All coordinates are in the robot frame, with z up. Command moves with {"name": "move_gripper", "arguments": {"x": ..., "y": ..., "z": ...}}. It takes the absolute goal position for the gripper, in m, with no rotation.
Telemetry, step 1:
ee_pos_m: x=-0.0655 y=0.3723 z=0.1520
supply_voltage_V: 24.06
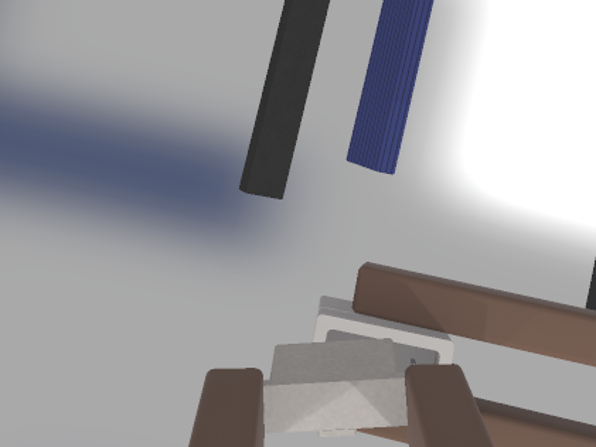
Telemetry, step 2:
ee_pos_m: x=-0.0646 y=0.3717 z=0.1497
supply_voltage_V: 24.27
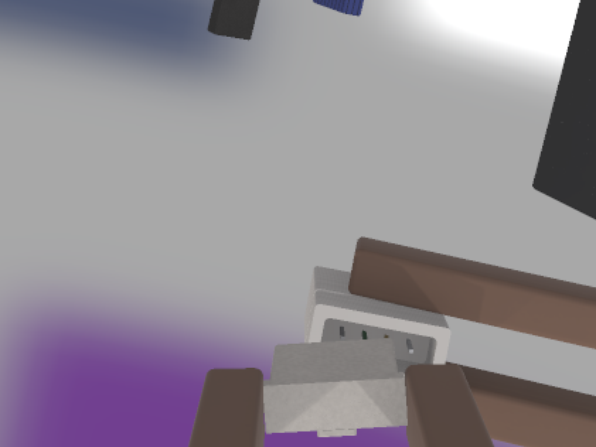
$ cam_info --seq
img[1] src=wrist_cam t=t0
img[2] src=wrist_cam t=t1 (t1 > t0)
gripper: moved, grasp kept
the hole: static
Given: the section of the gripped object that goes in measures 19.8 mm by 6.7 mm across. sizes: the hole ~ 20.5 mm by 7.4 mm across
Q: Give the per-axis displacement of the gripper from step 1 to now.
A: x=0.0009 y=-0.0006 z=-0.0023
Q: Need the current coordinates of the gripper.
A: x=-0.0646 y=0.3717 z=0.1497
